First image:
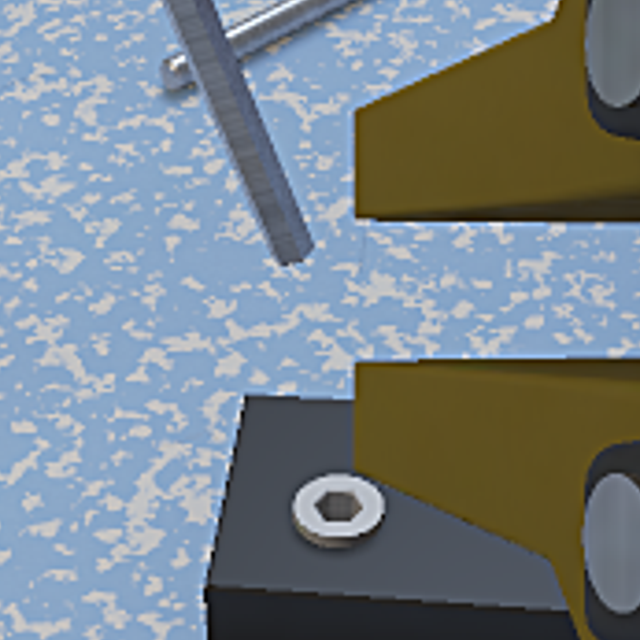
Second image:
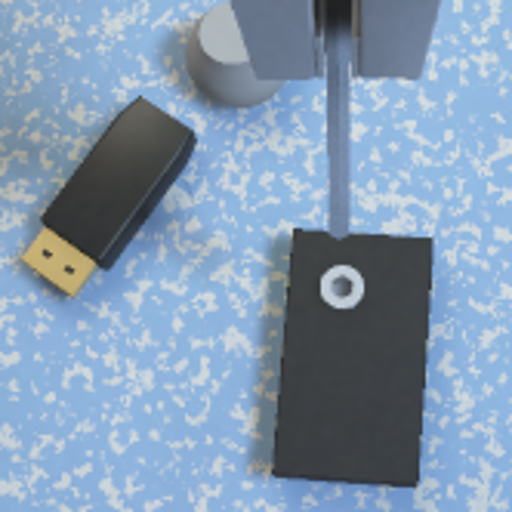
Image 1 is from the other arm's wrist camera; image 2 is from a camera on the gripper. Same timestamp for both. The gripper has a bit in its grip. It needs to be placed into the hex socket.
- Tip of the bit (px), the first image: [294, 254]
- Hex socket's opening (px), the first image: [338, 505]
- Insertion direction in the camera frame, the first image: [0.07, 0.77, 0.63]
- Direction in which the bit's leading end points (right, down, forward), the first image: [0.36, 0.74, 0.56]
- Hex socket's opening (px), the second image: [342, 286]
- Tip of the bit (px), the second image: [339, 230]
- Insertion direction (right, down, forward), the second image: [0.00, 0.25, 0.97]
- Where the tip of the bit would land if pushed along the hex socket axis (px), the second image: [341, 270]
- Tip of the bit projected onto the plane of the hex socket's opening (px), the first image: [304, 506]

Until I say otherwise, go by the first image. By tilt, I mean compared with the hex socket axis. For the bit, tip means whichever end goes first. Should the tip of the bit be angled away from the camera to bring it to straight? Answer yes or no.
yes

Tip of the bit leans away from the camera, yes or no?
No

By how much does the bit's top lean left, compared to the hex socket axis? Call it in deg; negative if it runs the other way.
17

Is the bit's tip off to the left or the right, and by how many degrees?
The right, 17°

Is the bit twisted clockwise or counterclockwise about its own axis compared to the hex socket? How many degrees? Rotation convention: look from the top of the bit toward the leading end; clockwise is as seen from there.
Hard to tell from this view: somewhere between 15° clockwise and 15° counterclockwise. I'd look again from closer, or from another side.

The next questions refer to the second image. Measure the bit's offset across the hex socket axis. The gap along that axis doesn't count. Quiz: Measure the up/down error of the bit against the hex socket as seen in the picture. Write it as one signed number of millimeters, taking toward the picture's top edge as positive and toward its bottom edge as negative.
+3 mm

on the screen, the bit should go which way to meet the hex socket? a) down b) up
a

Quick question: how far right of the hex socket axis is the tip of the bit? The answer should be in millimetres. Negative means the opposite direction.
0
